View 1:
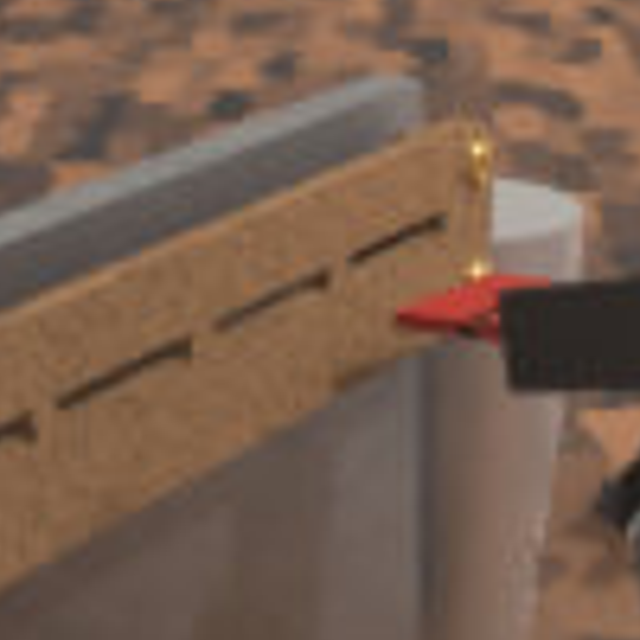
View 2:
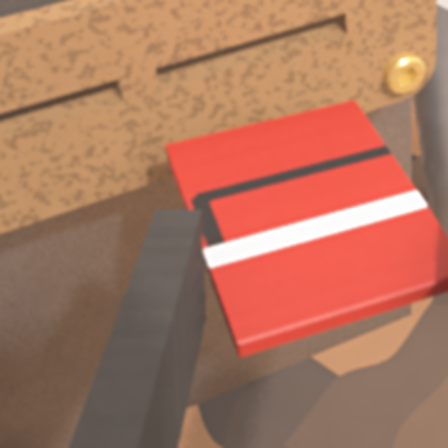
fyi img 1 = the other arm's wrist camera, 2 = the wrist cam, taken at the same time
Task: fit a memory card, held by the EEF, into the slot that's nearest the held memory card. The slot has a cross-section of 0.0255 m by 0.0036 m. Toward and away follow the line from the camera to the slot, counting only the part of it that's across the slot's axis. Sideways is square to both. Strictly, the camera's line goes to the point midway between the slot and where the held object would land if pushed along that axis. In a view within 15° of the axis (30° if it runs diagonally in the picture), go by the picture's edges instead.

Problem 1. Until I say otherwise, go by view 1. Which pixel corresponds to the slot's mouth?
(397, 245)
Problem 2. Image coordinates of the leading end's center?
(443, 299)
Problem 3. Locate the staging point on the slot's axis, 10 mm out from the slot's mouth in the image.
(465, 256)
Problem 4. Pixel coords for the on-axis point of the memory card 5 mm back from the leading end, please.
(476, 303)
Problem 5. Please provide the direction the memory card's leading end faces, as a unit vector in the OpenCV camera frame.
[-0.84, -0.09, 0.54]
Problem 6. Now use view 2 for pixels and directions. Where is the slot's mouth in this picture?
(255, 51)
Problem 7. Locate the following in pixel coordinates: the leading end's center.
(263, 127)
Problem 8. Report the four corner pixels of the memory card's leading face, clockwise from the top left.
(165, 143), (354, 98), (354, 112), (167, 157)
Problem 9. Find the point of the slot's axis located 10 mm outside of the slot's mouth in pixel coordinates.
(284, 95)
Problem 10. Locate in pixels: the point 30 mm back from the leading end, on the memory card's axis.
(351, 299)
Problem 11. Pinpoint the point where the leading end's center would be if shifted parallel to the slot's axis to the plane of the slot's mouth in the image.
(240, 89)
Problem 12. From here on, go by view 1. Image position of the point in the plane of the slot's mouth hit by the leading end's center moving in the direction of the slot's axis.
(387, 289)
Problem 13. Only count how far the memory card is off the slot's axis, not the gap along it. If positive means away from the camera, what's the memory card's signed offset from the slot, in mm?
-0.6 mm
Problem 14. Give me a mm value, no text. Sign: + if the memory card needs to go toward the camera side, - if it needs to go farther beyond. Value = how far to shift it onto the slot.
-0.6
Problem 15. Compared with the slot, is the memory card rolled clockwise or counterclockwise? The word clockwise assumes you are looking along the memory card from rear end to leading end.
Clockwise
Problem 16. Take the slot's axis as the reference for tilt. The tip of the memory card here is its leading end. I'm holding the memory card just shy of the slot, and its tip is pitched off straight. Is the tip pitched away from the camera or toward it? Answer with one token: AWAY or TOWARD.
AWAY
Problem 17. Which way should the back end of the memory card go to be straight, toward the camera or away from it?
Away from the camera, by 4°.
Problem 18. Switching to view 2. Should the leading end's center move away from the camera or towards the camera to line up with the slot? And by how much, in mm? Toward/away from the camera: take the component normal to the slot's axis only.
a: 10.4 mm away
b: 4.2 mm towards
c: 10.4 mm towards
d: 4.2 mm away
b
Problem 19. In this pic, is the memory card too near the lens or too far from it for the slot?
Too far
